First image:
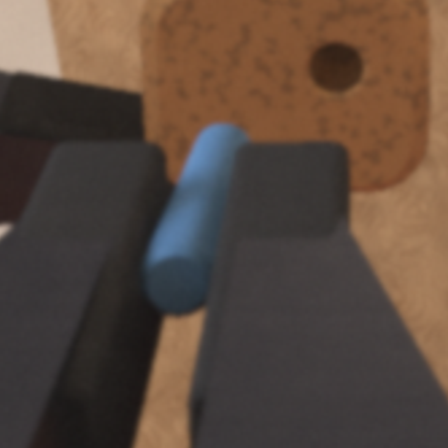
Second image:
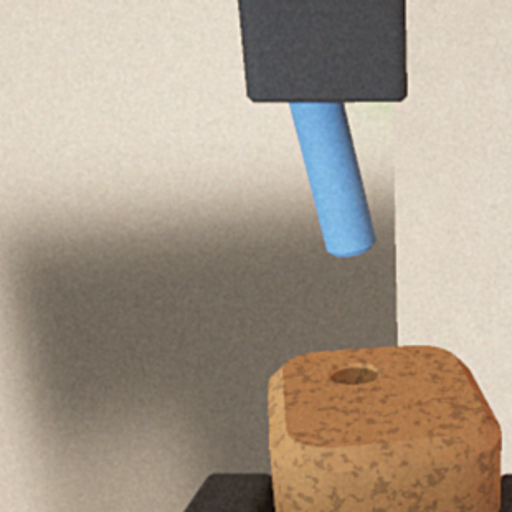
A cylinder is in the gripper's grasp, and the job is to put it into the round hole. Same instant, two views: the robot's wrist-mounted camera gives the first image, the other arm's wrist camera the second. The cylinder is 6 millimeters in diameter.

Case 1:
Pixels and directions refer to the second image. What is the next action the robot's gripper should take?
Swing the cylinder's tail end 11° right, pivoting on its tip. Shift the cylinder 0.6 mm left and 11.1 mm away from the camera. Then slide it straight in.
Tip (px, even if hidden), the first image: (224, 150)
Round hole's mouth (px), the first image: (336, 69)
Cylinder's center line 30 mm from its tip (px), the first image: (188, 251)
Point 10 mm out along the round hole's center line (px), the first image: (334, 105)
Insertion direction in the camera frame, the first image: [0.00, -0.33, 0.95]
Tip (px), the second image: (353, 250)
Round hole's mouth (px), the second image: (354, 373)
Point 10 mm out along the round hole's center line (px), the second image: (351, 307)
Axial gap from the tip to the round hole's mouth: 21.2 mm
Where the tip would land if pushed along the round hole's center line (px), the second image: (361, 407)
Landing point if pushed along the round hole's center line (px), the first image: (241, 68)

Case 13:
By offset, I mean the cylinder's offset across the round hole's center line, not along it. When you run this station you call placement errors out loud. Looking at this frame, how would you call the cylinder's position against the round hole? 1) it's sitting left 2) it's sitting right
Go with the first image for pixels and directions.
1

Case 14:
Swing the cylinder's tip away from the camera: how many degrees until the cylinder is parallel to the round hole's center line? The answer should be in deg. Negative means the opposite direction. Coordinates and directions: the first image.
-11

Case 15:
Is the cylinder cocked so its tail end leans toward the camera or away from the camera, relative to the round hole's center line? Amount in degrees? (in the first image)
Toward, 11°
